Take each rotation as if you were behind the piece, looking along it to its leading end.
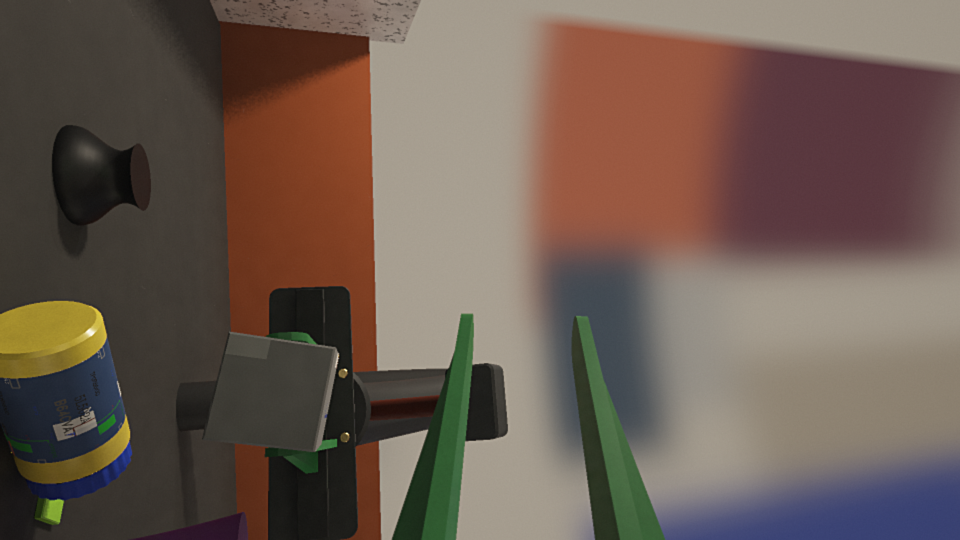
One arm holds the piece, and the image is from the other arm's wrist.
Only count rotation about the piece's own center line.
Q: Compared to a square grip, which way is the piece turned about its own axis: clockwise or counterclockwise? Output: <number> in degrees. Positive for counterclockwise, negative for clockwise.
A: 13

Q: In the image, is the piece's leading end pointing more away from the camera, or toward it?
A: Toward

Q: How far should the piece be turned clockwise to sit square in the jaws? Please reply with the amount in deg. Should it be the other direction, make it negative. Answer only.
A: 13
